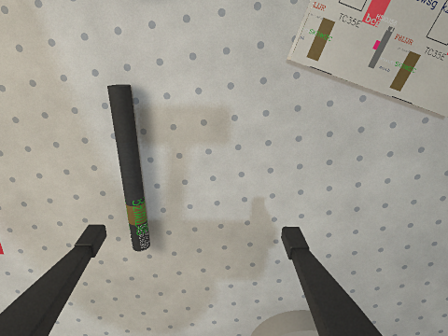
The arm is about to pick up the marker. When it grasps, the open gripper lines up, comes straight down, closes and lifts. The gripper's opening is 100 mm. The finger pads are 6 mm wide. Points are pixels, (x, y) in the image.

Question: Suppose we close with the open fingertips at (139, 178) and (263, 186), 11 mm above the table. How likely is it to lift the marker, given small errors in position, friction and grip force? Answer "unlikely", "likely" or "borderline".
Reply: unlikely
